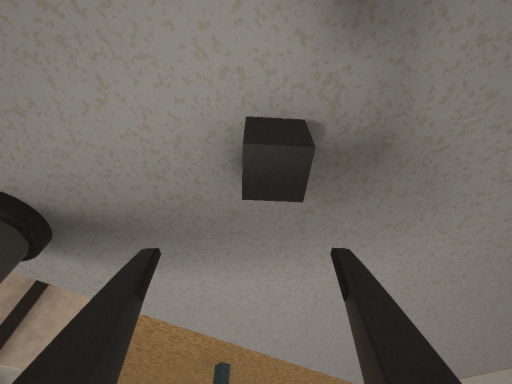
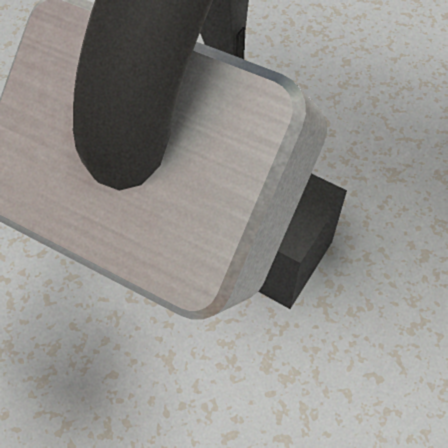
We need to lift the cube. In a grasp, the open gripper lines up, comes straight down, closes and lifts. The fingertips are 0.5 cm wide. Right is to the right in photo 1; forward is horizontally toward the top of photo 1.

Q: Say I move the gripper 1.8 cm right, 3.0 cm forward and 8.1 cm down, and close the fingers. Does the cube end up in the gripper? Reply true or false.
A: false

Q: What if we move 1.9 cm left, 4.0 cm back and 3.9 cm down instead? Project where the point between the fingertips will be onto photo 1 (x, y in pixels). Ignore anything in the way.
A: [222, 242]

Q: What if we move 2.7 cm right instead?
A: [304, 251]

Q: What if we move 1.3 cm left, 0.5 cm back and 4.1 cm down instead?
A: [226, 201]

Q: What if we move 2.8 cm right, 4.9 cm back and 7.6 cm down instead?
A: [283, 214]

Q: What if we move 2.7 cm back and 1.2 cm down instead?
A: [247, 263]

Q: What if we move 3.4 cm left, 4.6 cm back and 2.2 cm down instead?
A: [197, 268]

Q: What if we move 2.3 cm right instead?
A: [294, 251]

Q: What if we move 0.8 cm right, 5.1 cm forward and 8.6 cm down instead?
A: [261, 85]
